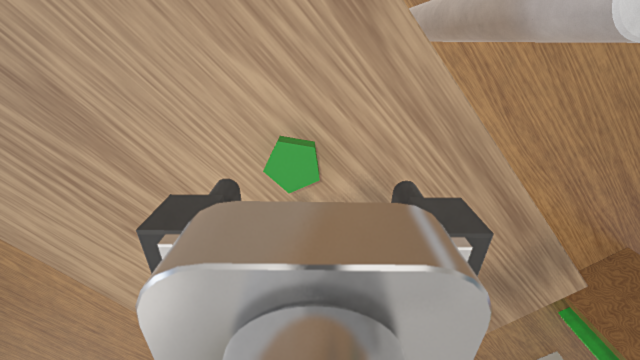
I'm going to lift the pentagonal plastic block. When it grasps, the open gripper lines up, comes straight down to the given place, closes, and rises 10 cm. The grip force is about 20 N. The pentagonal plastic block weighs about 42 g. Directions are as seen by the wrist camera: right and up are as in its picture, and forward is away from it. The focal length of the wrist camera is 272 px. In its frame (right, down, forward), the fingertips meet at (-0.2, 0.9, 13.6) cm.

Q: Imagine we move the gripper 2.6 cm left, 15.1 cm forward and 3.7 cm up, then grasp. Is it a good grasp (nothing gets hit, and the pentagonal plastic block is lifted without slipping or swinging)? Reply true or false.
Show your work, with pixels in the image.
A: Open fingertips: (257, 152) and (329, 153)
Their height above the table: 1.2 cm
Way in: clear.
The fingers overlap it by 0.7 cm from their tips.
Width at the pads: 4.9 cm
Once gripped, the pads press on it about 20° from head-on.
Weight: about 42 g
Center of mass: (293, 164), 1.4 cm horizontally from the middle of where it's gripped
The pads can hold that.
Answer: true
